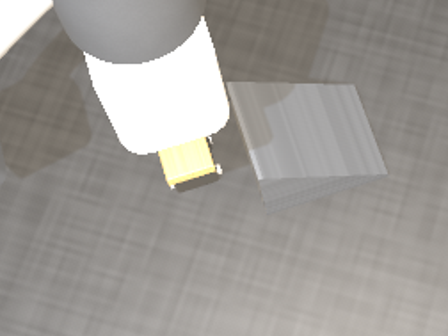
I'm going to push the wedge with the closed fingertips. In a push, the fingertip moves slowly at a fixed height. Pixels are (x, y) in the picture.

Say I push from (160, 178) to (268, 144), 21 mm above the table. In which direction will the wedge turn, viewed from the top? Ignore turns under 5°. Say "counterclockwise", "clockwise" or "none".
none
